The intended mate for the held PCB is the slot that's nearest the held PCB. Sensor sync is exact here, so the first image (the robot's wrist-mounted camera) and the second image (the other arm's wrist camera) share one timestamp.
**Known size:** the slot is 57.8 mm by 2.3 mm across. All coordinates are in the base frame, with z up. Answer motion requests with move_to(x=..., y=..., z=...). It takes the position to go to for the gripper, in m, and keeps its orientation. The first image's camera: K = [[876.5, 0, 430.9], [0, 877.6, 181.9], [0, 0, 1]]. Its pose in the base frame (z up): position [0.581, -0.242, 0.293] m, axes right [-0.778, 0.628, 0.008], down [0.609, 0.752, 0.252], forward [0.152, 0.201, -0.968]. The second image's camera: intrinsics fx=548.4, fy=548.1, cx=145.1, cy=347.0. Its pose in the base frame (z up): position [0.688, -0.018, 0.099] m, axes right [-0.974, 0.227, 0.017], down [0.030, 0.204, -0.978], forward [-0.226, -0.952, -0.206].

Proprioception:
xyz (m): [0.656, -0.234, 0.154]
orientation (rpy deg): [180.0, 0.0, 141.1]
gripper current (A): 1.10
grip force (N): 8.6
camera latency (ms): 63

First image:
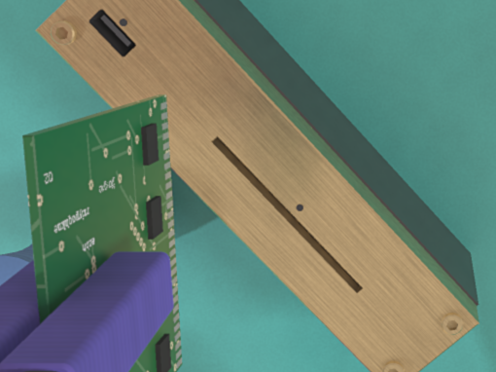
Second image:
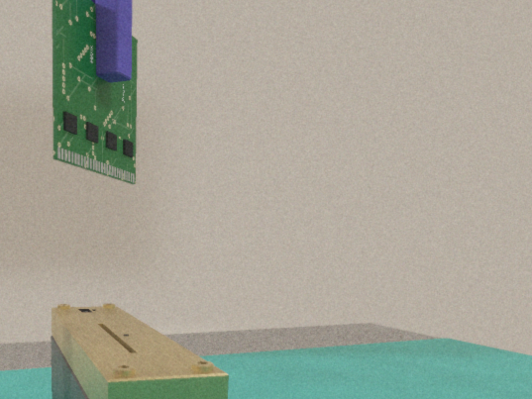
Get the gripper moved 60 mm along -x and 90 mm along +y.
move_to(x=0.596, y=-0.144, z=0.154)
